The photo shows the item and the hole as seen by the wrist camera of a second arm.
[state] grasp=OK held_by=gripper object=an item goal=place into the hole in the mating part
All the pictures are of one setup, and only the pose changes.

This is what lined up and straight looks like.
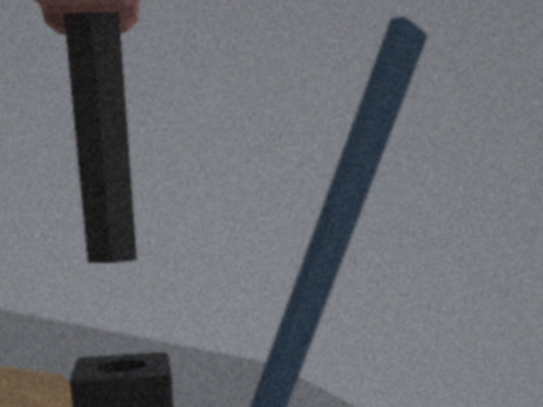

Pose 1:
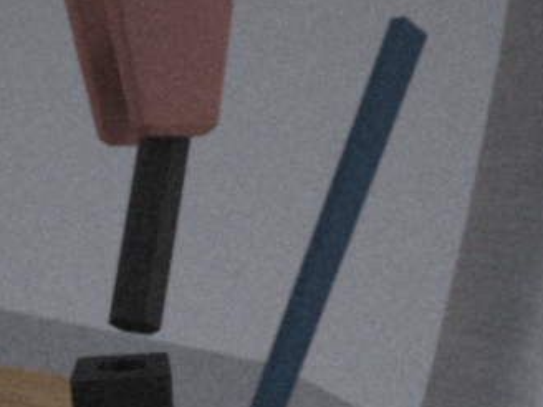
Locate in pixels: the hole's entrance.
(121, 365)
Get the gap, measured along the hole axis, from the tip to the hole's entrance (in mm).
7
